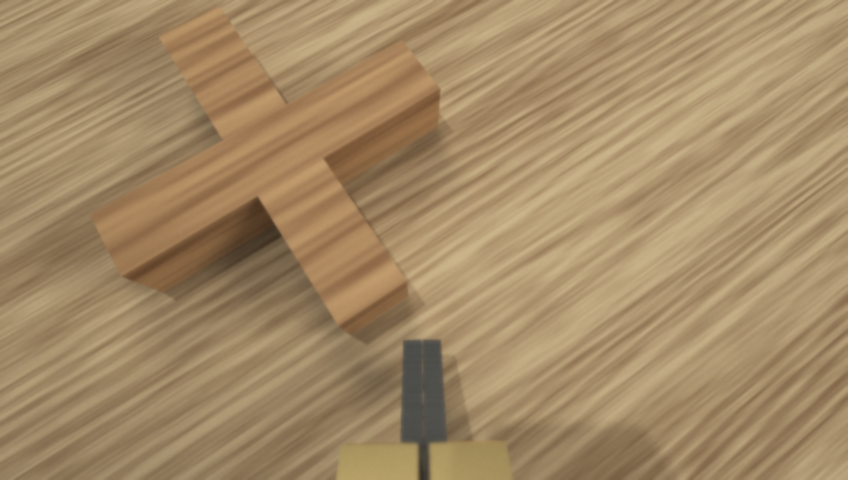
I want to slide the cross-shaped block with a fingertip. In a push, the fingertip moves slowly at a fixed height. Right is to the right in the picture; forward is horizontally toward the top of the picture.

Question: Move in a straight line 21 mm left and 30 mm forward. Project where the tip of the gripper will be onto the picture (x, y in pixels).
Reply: (349, 255)

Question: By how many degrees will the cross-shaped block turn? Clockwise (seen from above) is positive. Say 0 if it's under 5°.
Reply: 0
